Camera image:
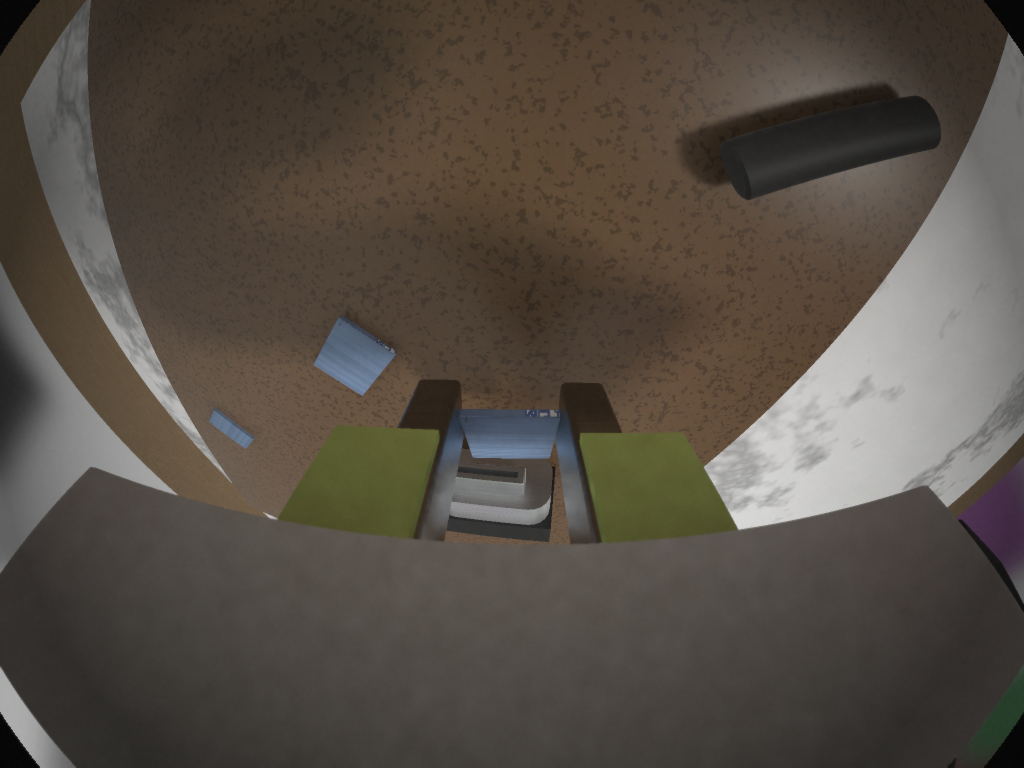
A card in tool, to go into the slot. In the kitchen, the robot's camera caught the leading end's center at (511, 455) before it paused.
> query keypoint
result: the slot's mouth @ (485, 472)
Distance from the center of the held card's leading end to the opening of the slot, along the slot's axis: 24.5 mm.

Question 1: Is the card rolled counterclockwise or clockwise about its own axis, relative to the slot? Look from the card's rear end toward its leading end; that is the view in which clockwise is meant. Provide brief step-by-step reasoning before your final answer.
Across its leading end, its midline runs from (473, 454) to (549, 455)
Matched to the slot, that would run from (473, 451) to (549, 459)
So it's rolled about 6° counterclockwise
Final answer: counterclockwise

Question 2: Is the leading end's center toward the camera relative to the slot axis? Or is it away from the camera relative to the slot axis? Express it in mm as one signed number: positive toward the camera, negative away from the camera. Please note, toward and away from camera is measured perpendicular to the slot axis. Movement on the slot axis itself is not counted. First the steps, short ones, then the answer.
Leading end at (511, 455), slot at (485, 472)
Gap along the axis ≈ 24.5 mm
Pushed straight in, it lands at (514, 491)
Its miss has a component of 23.2 px toward the camera
Scale that way ≈ 2.3 px/mm
Offset = 23.2 / 2.3 = 10.1 mm
Final answer: 10.1

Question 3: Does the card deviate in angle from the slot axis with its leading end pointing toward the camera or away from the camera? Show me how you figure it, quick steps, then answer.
If it were straight, the card would be seen about 34° from end-on
It's seen about 18° from end-on
Its rear end leans 34 - 18 = 16° toward the camera, so its leading end points away from the camera
Final answer: away

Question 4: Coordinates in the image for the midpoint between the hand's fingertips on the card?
(510, 411)

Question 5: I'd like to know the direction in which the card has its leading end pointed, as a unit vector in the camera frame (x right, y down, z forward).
[0.01, 0.49, 0.87]

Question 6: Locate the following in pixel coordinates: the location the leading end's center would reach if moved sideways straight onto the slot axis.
(478, 433)

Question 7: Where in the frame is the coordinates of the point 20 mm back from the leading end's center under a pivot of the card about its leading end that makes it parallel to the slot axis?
(508, 414)
